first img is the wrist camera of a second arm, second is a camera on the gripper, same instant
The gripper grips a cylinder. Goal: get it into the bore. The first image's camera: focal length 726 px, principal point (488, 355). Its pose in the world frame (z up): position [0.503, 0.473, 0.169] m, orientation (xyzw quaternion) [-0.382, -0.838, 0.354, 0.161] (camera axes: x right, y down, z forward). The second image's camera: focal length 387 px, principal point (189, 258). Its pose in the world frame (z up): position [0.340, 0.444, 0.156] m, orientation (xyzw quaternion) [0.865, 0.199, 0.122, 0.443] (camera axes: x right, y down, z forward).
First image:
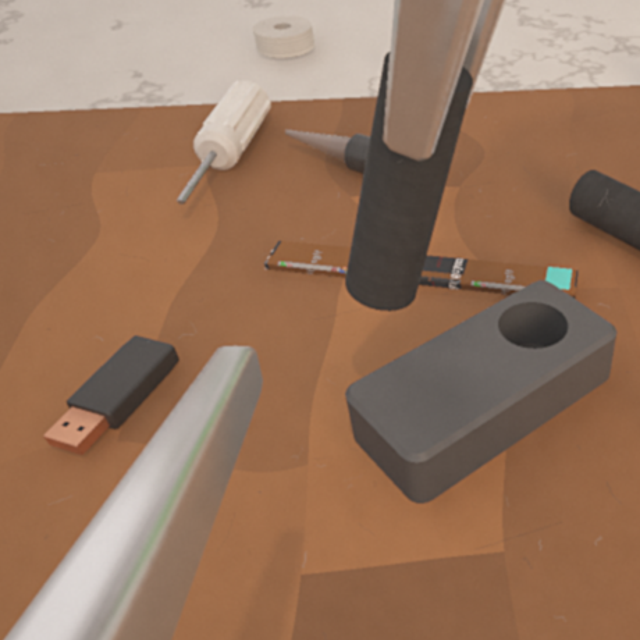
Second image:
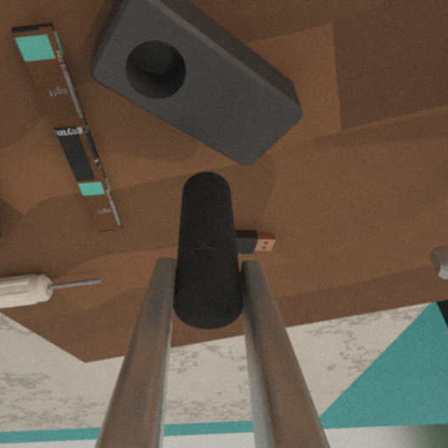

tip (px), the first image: (381, 286)
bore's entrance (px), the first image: (533, 324)
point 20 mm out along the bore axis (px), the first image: (536, 272)
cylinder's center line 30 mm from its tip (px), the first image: (401, 197)
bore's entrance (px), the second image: (155, 71)
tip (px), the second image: (206, 193)
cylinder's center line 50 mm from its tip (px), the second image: (207, 274)
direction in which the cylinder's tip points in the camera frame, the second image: [0.03, -0.64, 0.77]
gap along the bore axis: 21.3 mm
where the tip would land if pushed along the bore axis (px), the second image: (203, 159)
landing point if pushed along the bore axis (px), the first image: (388, 342)

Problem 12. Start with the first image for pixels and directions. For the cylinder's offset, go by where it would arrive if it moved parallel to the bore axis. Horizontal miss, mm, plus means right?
-44.1 mm

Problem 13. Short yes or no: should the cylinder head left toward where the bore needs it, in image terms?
No

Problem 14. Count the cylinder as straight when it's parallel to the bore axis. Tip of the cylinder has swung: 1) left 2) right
1

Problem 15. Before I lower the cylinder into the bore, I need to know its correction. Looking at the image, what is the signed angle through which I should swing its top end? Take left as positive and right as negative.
15°

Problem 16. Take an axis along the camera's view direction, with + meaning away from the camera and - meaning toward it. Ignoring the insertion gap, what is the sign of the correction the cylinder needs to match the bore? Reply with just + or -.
+

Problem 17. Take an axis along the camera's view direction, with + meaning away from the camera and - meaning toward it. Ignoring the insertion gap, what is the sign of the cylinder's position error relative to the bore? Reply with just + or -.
-

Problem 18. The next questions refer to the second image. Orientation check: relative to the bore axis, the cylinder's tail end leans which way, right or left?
left

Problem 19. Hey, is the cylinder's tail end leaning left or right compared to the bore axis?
left
